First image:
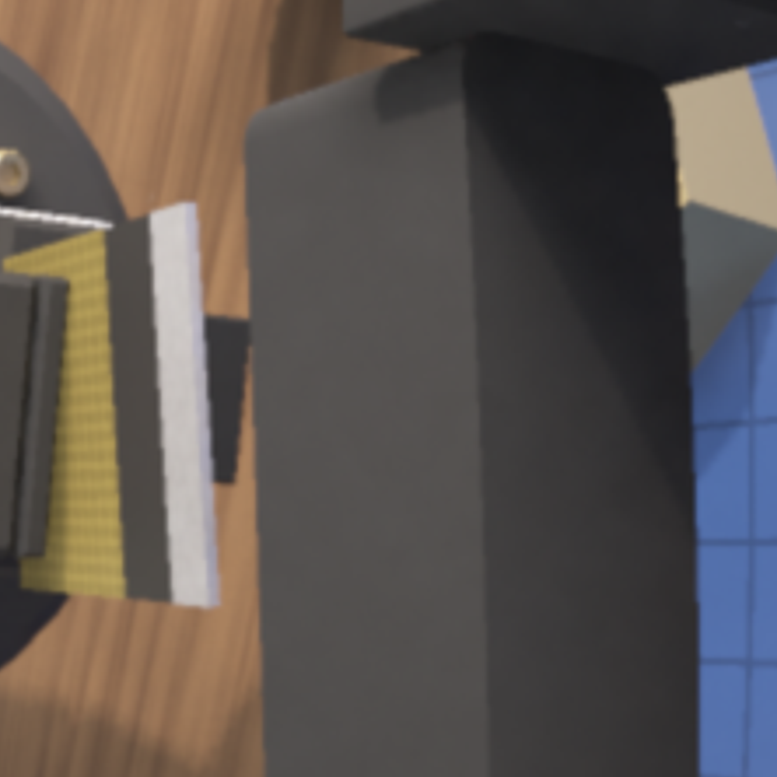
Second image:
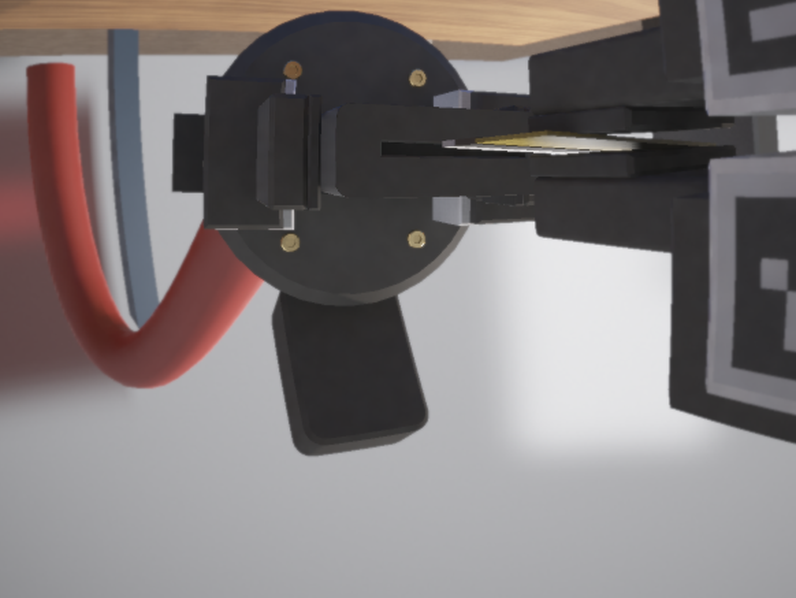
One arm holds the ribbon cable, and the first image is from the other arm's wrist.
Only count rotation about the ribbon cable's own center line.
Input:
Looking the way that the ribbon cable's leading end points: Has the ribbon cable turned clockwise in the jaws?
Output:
yes
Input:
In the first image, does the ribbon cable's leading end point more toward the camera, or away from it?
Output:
toward
